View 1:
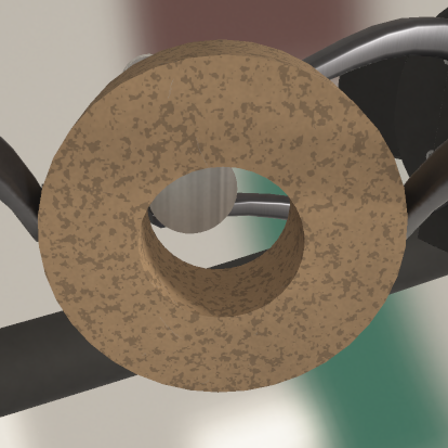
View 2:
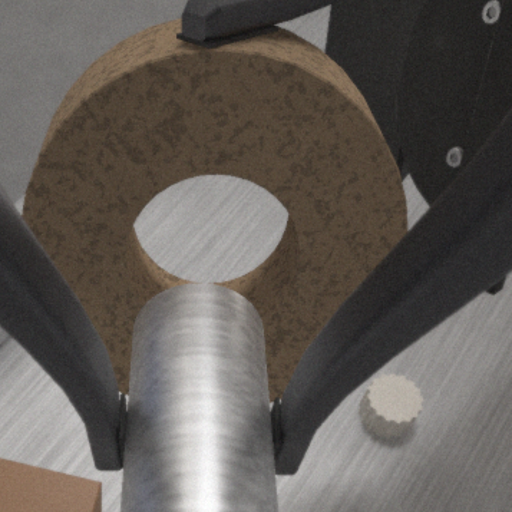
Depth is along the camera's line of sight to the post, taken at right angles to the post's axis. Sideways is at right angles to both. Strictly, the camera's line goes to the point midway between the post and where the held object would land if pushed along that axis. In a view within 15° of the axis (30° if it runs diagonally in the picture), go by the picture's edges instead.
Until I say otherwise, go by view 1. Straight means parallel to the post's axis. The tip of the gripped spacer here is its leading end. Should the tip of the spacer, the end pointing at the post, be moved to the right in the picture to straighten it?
No
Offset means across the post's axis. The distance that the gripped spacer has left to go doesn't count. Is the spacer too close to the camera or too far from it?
Too close
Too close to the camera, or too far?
Too close.
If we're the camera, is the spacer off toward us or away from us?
toward us
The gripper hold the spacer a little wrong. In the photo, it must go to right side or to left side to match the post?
Left side
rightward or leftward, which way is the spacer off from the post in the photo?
rightward
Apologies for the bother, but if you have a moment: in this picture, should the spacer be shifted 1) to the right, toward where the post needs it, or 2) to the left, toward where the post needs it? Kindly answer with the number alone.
2
